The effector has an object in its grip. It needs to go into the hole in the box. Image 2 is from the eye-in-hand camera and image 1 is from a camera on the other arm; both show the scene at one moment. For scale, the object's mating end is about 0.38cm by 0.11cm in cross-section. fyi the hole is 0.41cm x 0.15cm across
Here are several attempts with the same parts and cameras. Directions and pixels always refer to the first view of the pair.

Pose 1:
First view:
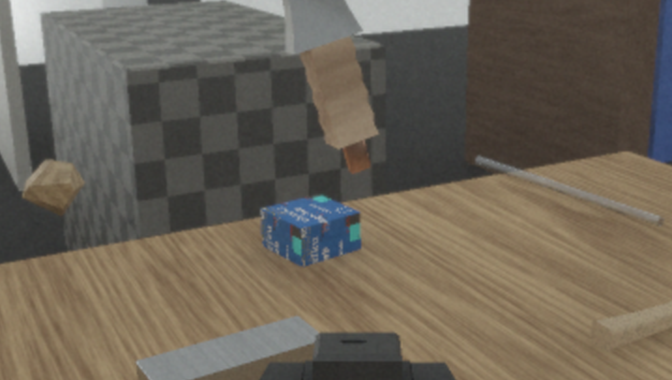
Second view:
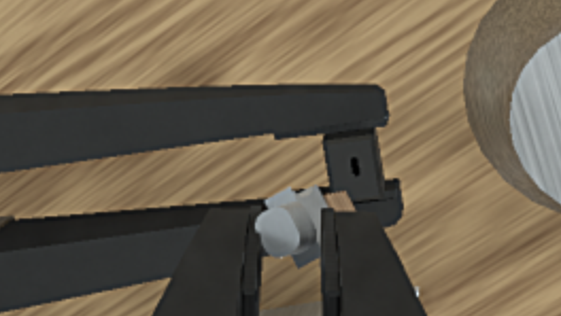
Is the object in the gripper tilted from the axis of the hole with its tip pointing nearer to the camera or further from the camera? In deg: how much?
7° further
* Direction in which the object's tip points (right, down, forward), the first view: [0.26, 0.92, 0.29]
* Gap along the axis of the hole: 29 mm

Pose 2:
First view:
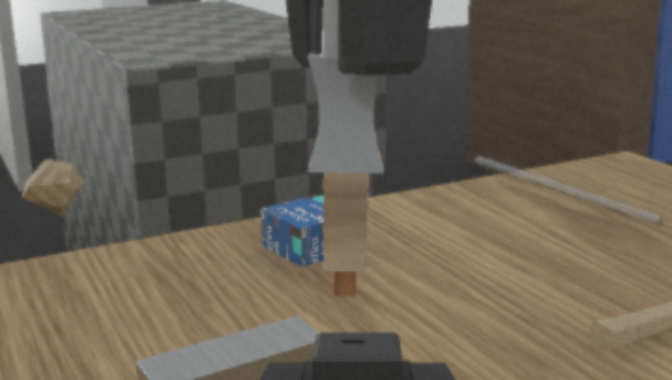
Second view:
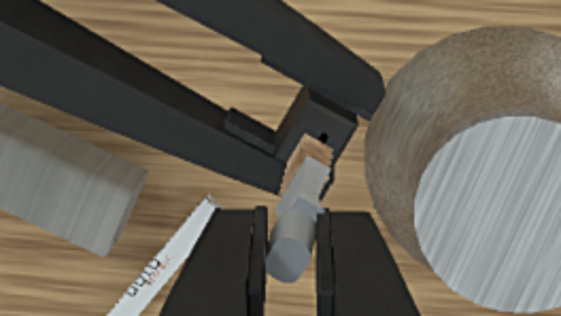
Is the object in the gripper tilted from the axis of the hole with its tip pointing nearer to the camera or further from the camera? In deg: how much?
5° further
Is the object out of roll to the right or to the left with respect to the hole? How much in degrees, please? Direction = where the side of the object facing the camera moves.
0°
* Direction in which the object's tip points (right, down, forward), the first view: [-0.01, 0.96, 0.27]
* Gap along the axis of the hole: 9 mm

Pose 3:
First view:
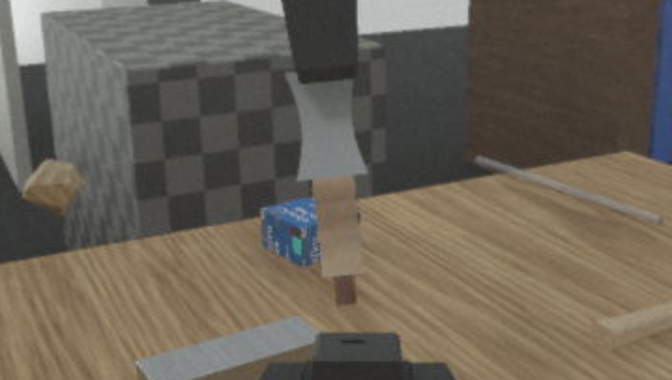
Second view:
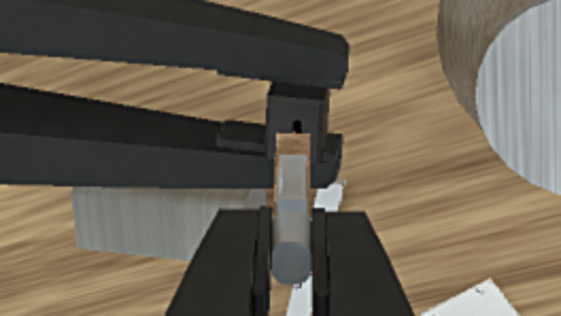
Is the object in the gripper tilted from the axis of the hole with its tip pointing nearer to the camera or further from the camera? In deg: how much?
7° nearer
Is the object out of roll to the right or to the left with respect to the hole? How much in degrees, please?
2° right
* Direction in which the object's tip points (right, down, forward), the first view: [0.11, 0.99, 0.06]
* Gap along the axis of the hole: 6 mm
